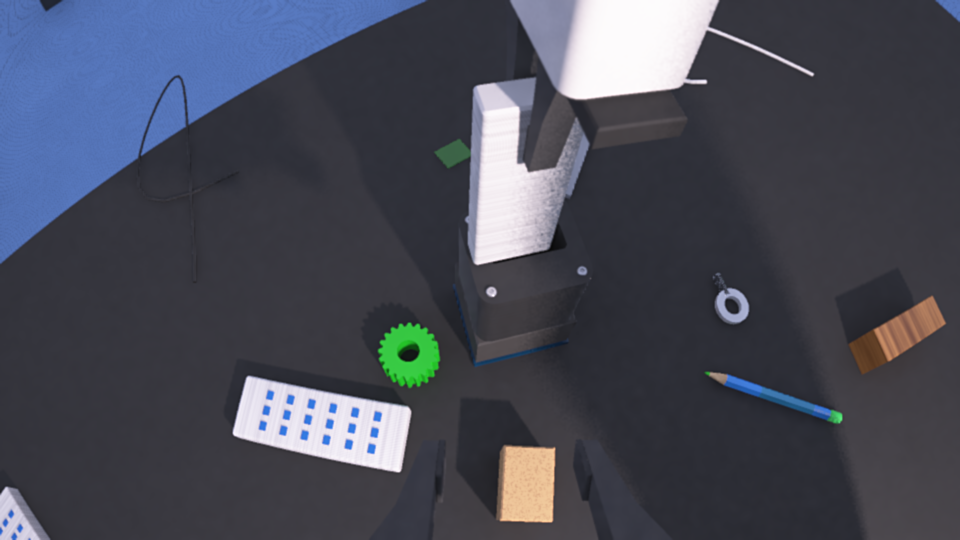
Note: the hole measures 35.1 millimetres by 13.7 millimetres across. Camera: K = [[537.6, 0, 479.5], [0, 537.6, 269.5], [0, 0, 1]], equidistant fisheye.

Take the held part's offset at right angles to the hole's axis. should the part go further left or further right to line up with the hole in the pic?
further right
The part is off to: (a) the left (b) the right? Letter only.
a
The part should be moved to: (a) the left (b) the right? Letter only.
b
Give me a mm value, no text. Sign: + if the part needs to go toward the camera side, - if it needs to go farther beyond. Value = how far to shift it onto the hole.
-3
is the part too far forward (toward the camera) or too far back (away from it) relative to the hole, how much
too far forward, 3 mm
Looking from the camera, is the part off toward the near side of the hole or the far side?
Near side
